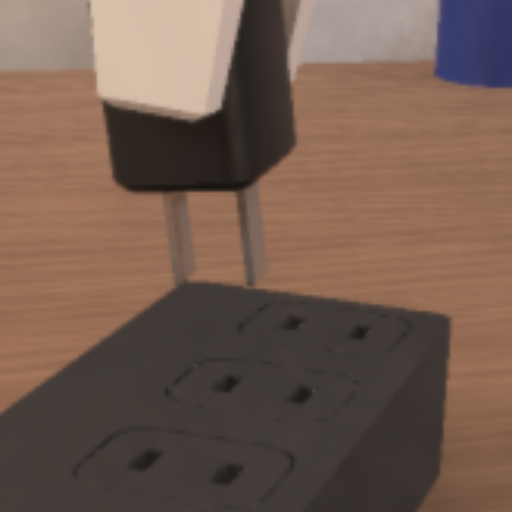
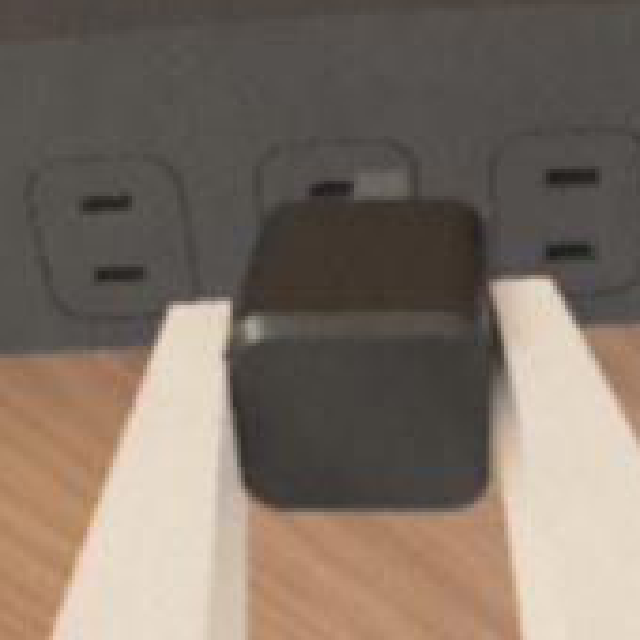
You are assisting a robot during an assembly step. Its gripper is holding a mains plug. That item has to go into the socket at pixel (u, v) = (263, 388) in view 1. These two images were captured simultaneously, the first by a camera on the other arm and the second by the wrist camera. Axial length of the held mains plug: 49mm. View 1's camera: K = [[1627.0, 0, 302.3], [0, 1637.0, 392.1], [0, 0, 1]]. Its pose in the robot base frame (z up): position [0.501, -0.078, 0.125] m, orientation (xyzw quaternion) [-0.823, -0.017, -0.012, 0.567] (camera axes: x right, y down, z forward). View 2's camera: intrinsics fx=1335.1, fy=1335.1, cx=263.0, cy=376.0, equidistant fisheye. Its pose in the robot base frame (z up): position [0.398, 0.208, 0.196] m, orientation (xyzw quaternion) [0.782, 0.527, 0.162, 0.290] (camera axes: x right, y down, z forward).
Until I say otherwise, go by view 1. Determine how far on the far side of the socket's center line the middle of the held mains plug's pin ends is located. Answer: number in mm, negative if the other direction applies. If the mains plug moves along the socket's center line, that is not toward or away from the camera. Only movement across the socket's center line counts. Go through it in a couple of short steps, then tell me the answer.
View 1: tip at (221, 280), socket at (263, 388)
View 2: tip at (383, 220), socket at (340, 227)
Let g be the gap along the axis, d the offset away from view 1's camera, and s the offset to the right in view 1
s ≈ -7.4 mm
In view 1 it looks 17.5 mm out along the axis: 0.93 g + 0.35 d + 0.01 s = 17.5
In view 2 it looks 5.7 mm across the axis (right is positive): 0.91 d + 0.41 s = 5.7
Solving: g = 15.3 mm, d = 9.6 mm
Answer: +9.6
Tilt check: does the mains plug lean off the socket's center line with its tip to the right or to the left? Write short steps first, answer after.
Tip at (221, 280)
20 mm back along its center line: (206, 160)
If it were straight, that would be at (223, 159)
The difference has a component of 17.1 px to the left
At about 6.27 px/mm, that's 17.1 / 6.27 = 2.7 mm
Its rear end leans asin(2.7 / 20) = 8° that way, so its tip points to the right
Answer: Right
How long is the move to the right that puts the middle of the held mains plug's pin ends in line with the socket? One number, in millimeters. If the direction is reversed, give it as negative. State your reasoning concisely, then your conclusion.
Tip at (221, 280), socket at (263, 388)
Gap along the axis ≈ 15.1 mm
Pushed straight in, it lands at (219, 366)
Its miss has a component of 45.1 px to the left
Scale that way ≈ 6.07 px/mm
Offset = 45.1 / 6.07 = 7.4 mm
Answer: +7.4
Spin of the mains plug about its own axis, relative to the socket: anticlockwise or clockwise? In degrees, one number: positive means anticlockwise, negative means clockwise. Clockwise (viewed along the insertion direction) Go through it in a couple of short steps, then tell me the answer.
Across its tip, its midline runs from (181, 279) to (261, 280)
Matched to the socket, that would run from (181, 279) to (261, 280)
So it's rolled about 0°
Answer: 0
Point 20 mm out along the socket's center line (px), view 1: (267, 269)
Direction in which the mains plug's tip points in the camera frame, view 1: [0.10, 0.92, 0.38]
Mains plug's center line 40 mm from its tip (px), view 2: (364, 381)
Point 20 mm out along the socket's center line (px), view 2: (339, 307)
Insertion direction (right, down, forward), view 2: [0.05, -0.62, 0.78]
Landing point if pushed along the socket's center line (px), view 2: (381, 164)
